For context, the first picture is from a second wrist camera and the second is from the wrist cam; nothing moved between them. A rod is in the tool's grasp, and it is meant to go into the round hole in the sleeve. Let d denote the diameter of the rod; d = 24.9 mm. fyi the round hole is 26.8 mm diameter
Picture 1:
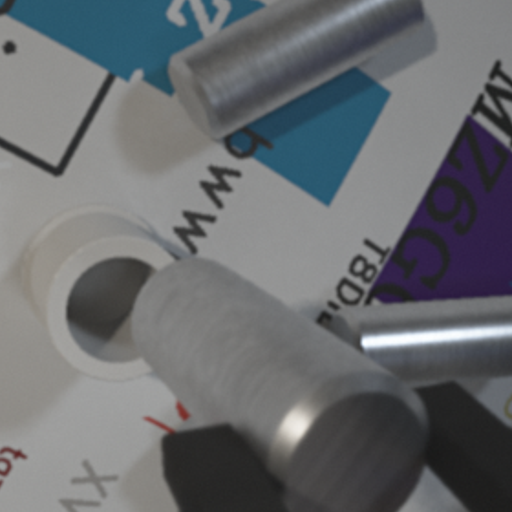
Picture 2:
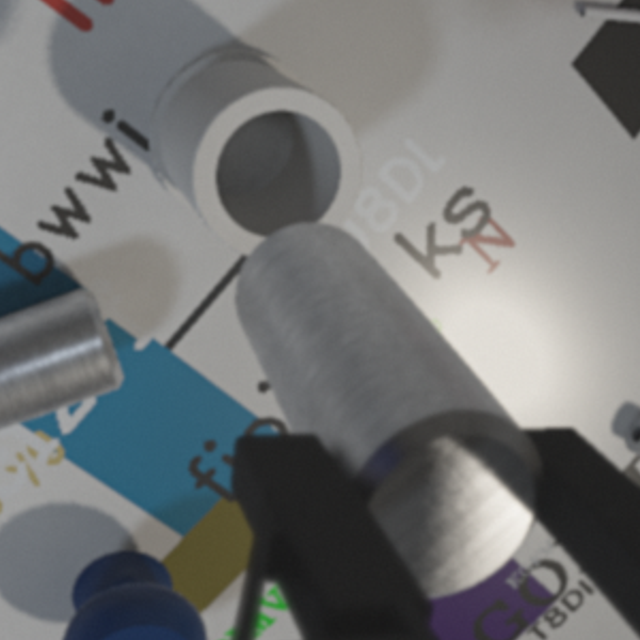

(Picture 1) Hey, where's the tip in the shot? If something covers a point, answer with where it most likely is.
(188,317)

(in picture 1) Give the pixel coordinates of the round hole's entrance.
(120,310)

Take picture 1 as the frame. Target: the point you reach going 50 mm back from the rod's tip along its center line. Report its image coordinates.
(293,408)

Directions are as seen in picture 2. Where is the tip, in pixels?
(304,289)

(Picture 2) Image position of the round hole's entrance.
(279,175)

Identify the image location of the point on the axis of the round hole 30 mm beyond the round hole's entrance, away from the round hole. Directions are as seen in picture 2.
(327,218)

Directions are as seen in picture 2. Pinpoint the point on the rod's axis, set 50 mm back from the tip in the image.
(396,429)

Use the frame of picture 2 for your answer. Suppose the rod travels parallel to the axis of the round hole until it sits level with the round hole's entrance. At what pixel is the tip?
(243,218)

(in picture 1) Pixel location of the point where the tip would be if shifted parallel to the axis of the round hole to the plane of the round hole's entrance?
(143,269)

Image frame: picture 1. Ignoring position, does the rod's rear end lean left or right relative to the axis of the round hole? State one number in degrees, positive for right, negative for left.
+3

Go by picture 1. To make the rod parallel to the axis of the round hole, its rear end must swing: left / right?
left

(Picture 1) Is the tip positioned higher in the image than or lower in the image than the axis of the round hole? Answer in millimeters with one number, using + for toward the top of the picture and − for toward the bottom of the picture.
+10.3

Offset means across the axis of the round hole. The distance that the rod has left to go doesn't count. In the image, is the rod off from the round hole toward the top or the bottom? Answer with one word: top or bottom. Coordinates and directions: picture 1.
top
